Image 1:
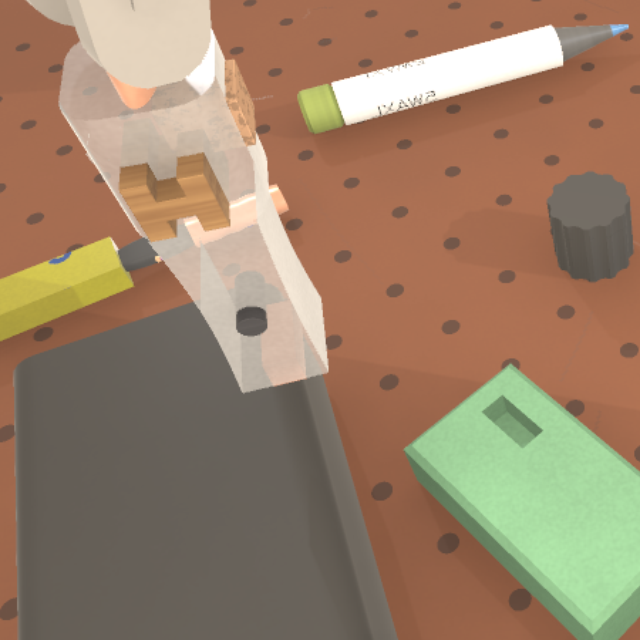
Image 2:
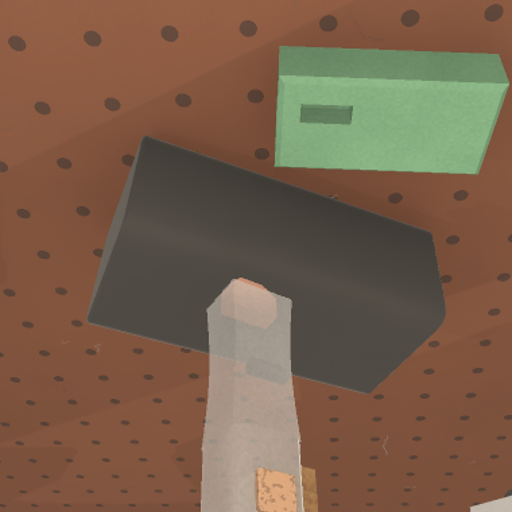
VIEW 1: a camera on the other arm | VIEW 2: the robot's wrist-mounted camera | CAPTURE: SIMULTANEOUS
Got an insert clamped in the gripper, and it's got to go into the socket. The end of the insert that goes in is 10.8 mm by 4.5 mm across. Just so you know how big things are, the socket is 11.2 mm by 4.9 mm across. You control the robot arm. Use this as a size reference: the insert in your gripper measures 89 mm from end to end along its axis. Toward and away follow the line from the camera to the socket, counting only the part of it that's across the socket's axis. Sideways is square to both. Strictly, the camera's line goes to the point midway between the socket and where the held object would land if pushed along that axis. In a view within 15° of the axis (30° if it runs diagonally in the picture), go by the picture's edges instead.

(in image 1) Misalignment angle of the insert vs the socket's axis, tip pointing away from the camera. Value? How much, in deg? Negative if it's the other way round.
2.8

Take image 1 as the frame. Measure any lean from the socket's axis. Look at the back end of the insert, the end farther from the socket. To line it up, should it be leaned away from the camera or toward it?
Away

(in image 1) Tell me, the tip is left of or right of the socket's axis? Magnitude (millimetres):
left, 28.0 mm

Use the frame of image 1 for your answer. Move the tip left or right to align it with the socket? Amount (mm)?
right, 28.0 mm

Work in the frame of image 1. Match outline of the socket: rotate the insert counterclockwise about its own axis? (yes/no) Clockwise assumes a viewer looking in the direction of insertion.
yes

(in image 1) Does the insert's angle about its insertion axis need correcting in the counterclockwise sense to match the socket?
Yes.

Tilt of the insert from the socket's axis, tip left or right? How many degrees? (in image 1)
left, 1.2°

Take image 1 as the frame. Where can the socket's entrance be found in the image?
(512, 421)

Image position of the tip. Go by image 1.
(294, 365)

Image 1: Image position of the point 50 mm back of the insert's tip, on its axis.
(163, 113)

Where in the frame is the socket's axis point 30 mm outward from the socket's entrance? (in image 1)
(483, 317)

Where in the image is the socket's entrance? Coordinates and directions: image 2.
(326, 114)

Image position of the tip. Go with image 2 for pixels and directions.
(248, 284)

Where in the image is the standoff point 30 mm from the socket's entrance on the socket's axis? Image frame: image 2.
(331, 210)

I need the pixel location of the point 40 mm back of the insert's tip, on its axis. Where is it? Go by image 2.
(250, 456)

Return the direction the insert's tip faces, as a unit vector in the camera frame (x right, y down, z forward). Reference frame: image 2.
[-0.02, -0.75, 0.66]

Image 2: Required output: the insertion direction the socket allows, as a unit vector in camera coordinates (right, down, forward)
[0.03, -0.75, 0.66]

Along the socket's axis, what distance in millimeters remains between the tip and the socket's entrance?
28.4 mm

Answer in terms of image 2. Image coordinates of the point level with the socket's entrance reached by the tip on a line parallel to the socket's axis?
(253, 194)

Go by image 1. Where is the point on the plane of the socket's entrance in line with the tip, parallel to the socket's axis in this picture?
(347, 460)
